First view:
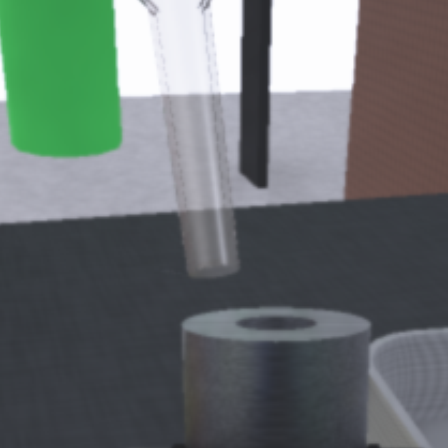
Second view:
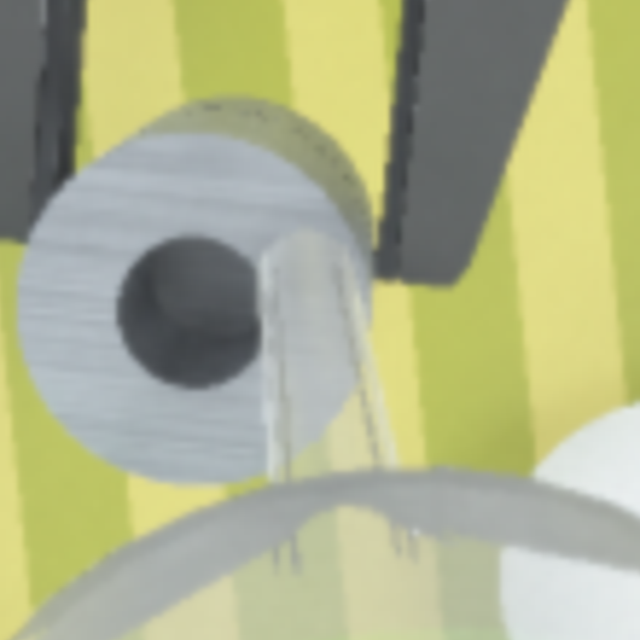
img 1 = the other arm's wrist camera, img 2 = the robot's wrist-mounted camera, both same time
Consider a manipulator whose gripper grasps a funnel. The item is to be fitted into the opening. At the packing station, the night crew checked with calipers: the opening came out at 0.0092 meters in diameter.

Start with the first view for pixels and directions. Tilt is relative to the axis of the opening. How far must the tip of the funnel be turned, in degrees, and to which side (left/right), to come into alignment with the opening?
7 degrees, left
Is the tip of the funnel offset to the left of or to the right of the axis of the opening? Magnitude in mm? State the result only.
7 mm left
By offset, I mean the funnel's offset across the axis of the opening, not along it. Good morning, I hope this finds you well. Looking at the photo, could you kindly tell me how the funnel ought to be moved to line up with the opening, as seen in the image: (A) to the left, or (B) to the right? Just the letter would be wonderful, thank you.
B
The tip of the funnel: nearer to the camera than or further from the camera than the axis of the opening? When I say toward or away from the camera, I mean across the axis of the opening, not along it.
Nearer
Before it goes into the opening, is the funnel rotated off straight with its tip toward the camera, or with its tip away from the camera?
It's rotated with its tip toward the camera.
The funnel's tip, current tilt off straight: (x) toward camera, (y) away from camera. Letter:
x
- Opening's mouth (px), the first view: x=276, y=322
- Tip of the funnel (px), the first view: x=214, y=271
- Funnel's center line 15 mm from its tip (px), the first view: x=195, y=132
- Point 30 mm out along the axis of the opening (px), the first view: x=276, y=29
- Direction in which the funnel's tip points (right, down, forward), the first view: [0.13, 0.99, -0.01]
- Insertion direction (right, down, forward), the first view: [0.00, 0.95, 0.31]
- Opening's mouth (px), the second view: x=193, y=313
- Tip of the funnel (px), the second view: x=305, y=273
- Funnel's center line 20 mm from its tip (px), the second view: x=331, y=456
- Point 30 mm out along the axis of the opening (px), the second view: x=141, y=404
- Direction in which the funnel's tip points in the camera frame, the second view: [-0.09, -0.58, 0.81]
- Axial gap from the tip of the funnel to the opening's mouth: 6 mm
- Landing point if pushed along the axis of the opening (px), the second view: x=309, y=260
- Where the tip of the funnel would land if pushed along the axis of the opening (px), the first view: x=215, y=329
